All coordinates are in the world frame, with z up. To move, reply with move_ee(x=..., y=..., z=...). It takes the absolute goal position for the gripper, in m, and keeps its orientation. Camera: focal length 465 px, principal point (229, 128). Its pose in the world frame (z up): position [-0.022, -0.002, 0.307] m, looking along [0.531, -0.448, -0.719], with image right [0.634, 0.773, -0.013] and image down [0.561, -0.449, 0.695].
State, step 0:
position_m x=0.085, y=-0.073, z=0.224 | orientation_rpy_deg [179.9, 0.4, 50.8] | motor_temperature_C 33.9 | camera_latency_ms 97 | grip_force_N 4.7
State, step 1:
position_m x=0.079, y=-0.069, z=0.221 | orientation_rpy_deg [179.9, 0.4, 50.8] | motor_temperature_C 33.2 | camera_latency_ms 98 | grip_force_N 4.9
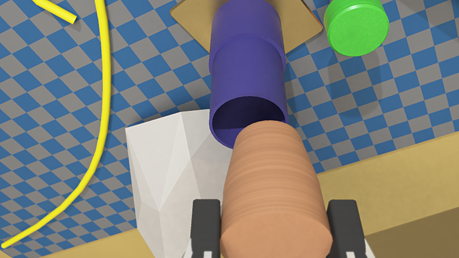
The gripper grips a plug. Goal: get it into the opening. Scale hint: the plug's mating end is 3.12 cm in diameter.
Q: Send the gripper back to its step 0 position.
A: move_ee(x=0.085, y=-0.073, z=0.224)
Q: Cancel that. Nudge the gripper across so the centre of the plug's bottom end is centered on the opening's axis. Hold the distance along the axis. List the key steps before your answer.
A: Now at x=0.079, y=-0.069, z=0.221
Move by x=0.012, y=-0.017, z=0.000
x: 0.079 + 0.012 = 0.091
y: -0.069 - 0.017 = -0.086
z: 0.221 + 0.000 = 0.221
So: move_ee(x=0.091, y=-0.086, z=0.221)
